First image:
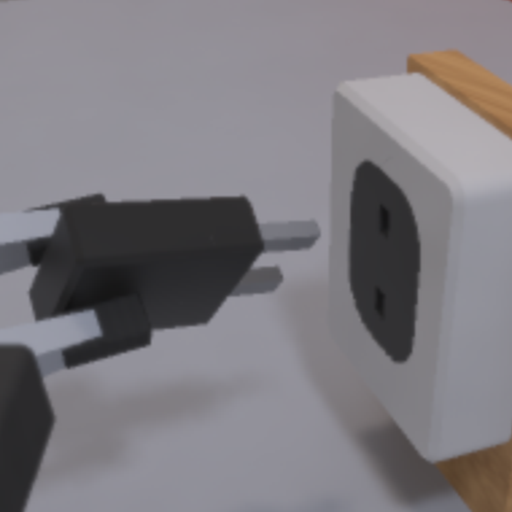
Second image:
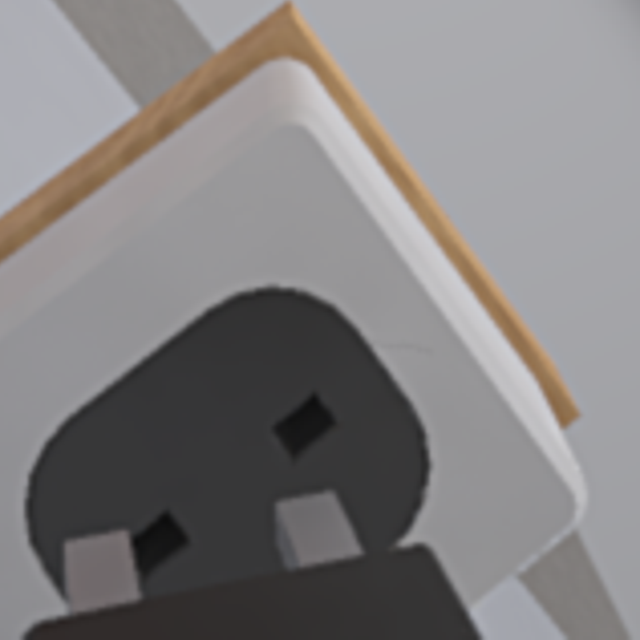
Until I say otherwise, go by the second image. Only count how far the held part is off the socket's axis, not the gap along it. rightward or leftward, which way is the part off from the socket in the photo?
leftward
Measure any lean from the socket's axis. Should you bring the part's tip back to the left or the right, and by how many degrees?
The right, 11°
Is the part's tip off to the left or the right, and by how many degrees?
The left, 11°
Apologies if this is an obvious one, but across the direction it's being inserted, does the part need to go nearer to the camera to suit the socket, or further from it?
further
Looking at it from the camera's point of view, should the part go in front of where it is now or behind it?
behind
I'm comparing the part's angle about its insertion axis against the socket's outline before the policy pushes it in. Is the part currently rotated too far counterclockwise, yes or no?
No.
